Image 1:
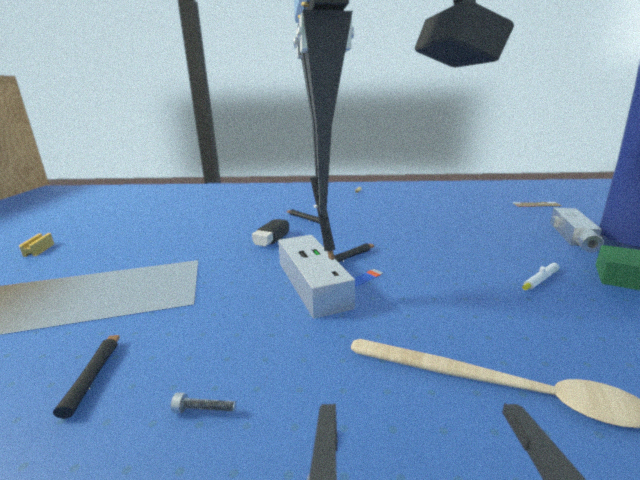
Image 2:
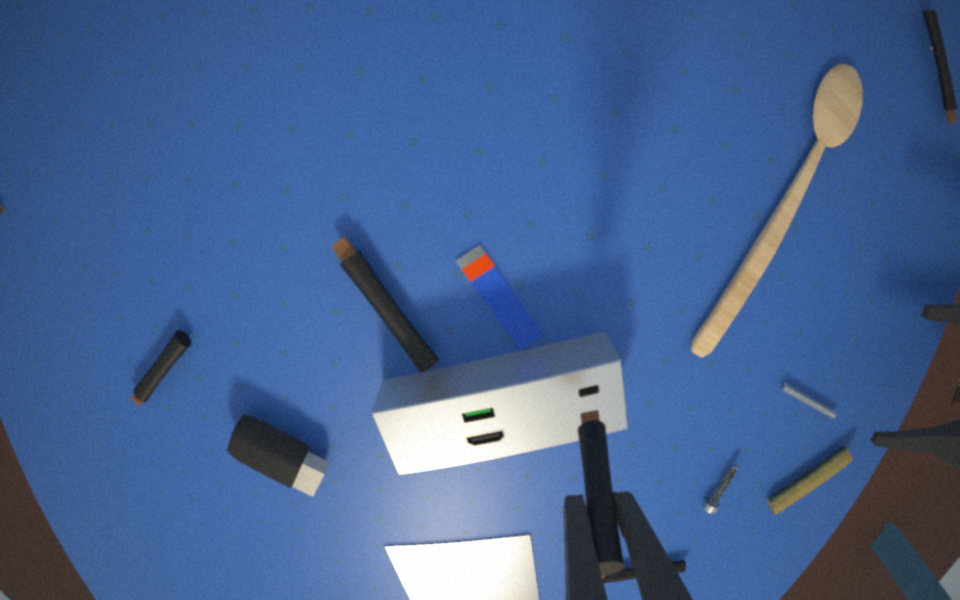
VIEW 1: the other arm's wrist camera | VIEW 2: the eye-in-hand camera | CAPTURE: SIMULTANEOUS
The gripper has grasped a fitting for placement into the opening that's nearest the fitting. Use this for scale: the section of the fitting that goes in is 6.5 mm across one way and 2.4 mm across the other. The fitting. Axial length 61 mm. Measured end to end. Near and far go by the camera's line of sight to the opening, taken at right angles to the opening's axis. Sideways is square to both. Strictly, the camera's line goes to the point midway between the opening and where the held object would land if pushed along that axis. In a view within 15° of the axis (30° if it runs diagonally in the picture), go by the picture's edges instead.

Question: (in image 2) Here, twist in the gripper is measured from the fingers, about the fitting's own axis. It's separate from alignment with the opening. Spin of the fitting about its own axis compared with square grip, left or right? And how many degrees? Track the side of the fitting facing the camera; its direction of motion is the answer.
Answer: left, 17 degrees

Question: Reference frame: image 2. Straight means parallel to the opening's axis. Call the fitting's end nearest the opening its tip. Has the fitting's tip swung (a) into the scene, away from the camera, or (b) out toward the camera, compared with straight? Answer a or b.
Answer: b

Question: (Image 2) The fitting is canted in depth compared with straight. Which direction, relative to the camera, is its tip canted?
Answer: Toward the camera

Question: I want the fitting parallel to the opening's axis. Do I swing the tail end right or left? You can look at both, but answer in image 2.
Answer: right

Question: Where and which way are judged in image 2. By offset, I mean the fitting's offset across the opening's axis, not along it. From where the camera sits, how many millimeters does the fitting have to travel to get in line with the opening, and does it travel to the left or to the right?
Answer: 2.6 mm, to the right

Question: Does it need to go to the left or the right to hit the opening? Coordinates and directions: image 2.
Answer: right
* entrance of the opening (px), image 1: x=335, y=273
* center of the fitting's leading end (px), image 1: x=331, y=258
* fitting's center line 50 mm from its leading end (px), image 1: x=318, y=191
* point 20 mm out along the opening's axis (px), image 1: x=335, y=248
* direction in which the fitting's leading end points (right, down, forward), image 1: [0.19, 0.93, 0.30]
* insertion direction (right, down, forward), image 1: [0.02, 0.92, 0.38]
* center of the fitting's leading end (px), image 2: x=589, y=413
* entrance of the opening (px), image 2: x=588, y=391
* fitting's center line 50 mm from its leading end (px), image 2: x=603, y=536
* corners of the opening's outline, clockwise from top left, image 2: x=578, y=389, x=598, y=385, x=599, y=392, x=579, y=397
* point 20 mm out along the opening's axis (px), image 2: x=601, y=422
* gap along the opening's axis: 11.4 mm
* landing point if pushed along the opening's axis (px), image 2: x=583, y=396
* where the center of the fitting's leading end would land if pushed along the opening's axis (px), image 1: x=331, y=272

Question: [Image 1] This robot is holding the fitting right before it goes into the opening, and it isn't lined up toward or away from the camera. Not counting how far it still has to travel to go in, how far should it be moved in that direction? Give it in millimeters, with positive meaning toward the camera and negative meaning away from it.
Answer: +1.6 mm

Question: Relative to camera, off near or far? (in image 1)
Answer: Far
